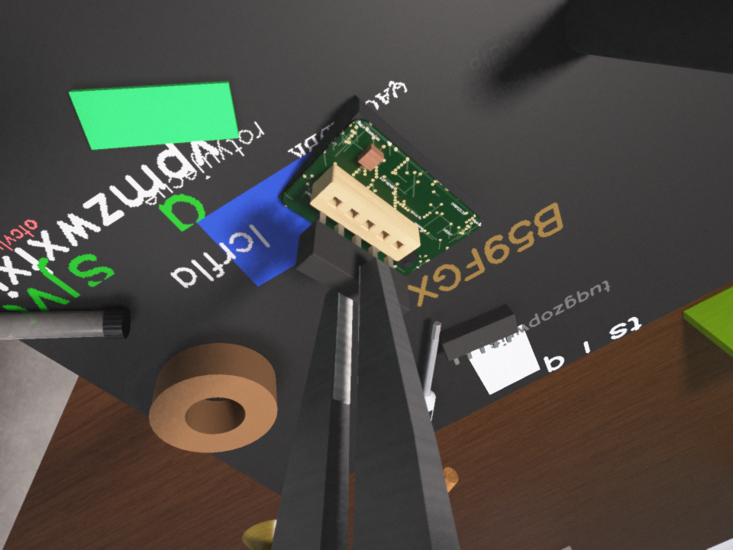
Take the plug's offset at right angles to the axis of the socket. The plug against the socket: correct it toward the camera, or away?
away
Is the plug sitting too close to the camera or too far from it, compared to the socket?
Too close
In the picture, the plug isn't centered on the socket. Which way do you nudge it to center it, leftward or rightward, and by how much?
Rightward, 4.2 mm
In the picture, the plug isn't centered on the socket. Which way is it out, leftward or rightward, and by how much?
Leftward, 4.2 mm
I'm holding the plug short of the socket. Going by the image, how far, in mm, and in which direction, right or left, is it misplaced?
4.2 mm, left
